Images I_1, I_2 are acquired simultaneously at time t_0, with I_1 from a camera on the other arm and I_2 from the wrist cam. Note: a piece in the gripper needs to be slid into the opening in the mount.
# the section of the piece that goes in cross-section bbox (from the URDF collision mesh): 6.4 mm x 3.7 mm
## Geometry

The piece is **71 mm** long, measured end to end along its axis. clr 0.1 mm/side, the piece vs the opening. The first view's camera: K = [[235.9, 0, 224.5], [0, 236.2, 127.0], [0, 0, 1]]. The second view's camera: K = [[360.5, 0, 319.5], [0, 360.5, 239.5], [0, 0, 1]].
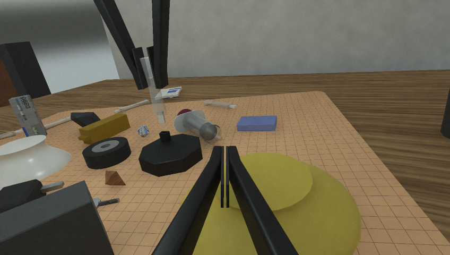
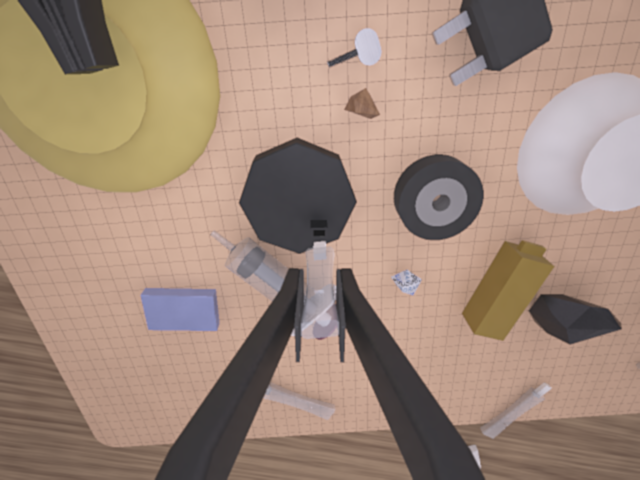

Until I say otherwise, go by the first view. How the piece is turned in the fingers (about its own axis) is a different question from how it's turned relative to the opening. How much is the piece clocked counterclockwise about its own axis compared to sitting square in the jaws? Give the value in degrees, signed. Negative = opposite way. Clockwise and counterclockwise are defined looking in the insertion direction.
6.7

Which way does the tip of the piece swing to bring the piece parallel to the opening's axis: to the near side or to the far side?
near side
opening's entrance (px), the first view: [164, 132]
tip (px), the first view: [162, 123]
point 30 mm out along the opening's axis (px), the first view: [157, 106]
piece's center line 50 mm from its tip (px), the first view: [152, 78]
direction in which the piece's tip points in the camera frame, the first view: [0.11, 0.90, 0.41]
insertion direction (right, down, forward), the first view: [0.13, 0.92, 0.38]
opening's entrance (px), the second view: [319, 233]
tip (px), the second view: [320, 244]
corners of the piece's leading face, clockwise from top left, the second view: [313, 242], [325, 241], [326, 247], [314, 248]
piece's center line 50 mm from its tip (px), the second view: [320, 296]
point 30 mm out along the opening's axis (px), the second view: [320, 259]
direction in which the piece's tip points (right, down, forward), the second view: [0.00, -0.43, 0.90]
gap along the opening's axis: 10.5 mm
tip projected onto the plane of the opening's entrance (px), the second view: [319, 236]
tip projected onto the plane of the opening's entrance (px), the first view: [164, 131]

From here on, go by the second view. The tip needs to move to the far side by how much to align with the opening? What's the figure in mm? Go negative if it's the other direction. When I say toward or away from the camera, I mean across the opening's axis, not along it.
-1.8
